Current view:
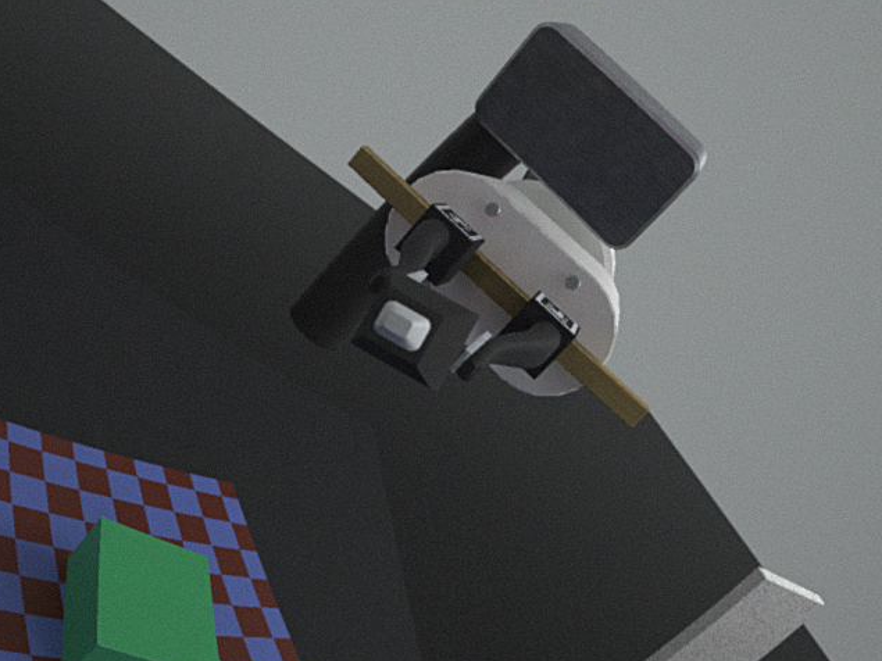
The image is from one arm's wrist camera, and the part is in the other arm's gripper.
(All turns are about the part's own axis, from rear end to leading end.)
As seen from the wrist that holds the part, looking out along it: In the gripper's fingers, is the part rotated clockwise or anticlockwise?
clockwise
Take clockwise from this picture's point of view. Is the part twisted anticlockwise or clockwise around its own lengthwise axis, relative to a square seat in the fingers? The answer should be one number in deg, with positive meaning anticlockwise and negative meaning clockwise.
15
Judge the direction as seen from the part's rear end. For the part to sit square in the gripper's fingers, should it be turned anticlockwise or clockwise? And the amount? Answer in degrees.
anticlockwise, 15°
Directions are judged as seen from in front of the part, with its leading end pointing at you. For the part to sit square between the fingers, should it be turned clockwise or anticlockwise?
clockwise
